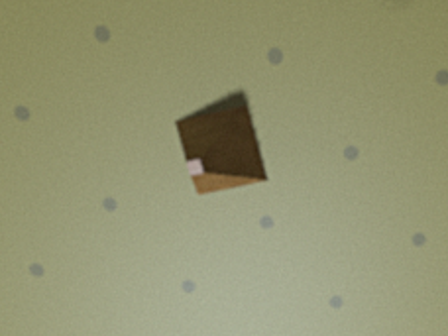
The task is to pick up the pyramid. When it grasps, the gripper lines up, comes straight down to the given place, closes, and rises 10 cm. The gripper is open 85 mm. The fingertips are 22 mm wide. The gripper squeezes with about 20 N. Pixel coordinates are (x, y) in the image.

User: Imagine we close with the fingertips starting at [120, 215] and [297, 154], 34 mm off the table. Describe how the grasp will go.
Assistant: It's held firmly, and lifts cleanly.
